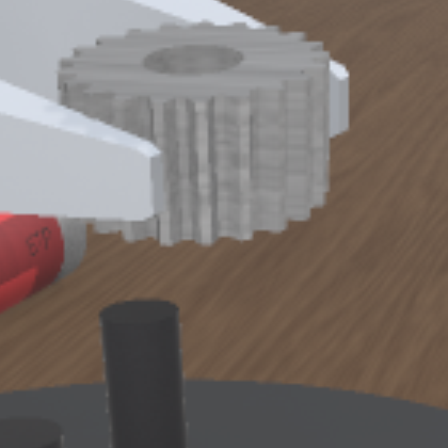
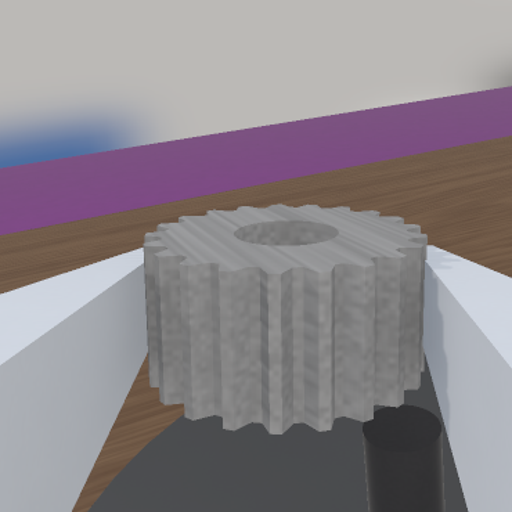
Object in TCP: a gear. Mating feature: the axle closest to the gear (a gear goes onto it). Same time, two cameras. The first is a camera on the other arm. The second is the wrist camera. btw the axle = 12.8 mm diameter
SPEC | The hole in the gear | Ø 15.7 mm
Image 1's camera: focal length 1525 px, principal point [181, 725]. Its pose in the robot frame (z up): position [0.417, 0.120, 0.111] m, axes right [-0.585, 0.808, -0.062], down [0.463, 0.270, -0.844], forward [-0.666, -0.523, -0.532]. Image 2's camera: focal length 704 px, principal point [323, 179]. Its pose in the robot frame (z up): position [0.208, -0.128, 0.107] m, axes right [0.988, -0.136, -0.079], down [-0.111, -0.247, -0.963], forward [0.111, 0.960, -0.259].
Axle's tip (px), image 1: [138, 311]
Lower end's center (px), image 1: [198, 195]
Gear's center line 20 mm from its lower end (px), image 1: [193, 65]
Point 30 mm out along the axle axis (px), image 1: [123, 111]
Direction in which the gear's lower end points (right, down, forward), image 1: [0.05, 0.77, 0.63]
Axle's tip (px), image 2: [401, 427]
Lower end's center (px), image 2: [287, 363]
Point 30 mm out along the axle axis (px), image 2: [391, 254]
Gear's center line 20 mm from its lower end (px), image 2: [286, 238]
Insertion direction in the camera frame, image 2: [0.08, 0.96, 0.26]
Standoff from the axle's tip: 14.1 mm
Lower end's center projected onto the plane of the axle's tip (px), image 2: [295, 442]
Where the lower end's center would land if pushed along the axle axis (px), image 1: [203, 282]
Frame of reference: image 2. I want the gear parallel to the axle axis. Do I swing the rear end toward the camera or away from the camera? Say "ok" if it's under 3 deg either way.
Toward
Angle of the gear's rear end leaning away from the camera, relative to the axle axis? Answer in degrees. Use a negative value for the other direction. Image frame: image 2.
5
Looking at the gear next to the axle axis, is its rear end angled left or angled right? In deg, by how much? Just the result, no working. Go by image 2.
Right, 5 deg
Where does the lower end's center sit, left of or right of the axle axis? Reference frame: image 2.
Left
